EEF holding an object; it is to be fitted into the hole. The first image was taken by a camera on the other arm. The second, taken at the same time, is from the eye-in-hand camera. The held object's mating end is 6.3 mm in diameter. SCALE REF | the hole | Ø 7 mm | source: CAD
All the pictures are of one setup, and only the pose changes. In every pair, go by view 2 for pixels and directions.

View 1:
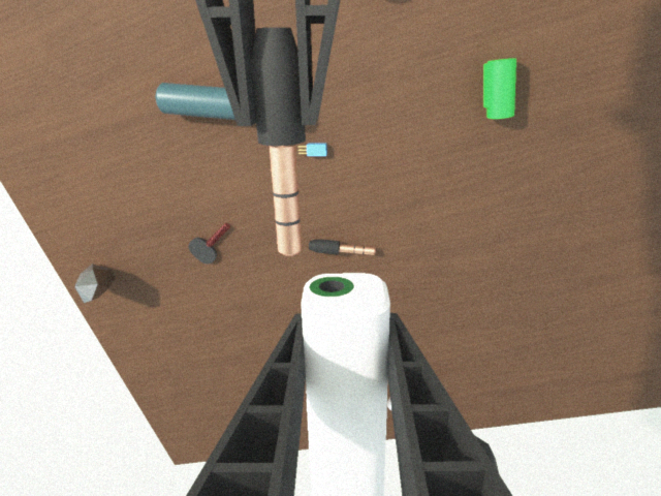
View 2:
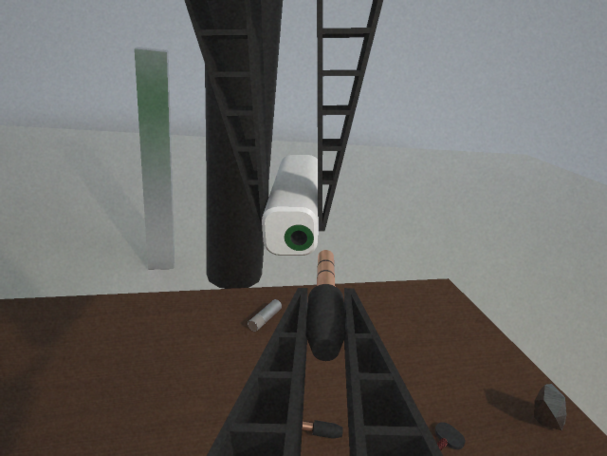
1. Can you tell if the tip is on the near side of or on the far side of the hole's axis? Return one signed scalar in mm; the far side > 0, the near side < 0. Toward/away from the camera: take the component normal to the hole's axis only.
2.5
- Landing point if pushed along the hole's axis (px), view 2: (325, 244)
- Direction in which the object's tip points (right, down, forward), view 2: [0.03, -0.40, 0.92]
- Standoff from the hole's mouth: 8.8 mm

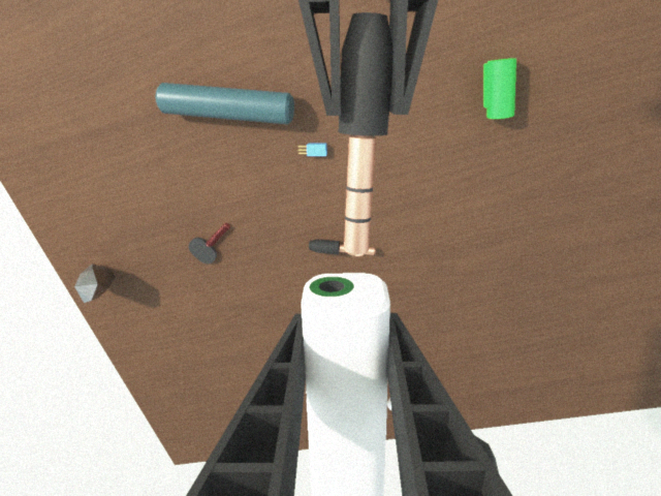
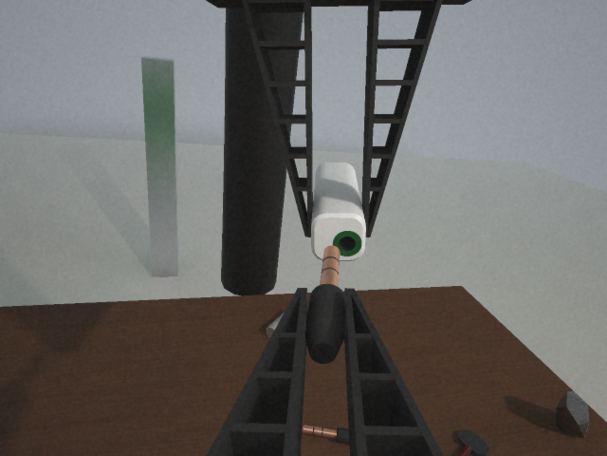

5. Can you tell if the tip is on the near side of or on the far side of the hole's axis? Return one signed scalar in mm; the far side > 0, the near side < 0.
-2.9
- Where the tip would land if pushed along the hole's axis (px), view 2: (331, 238)
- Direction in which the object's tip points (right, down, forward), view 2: [0.09, -0.45, 0.89]
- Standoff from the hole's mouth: 10.8 mm
